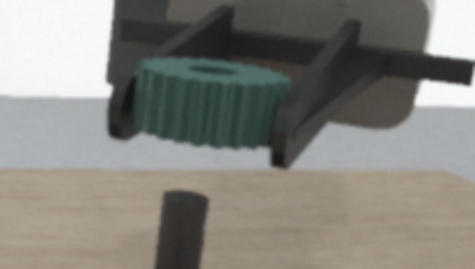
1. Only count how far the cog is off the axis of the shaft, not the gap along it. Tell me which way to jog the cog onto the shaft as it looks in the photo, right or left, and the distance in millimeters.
Left, 3 millimeters
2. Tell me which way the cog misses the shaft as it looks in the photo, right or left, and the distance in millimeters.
Right, 3 millimeters
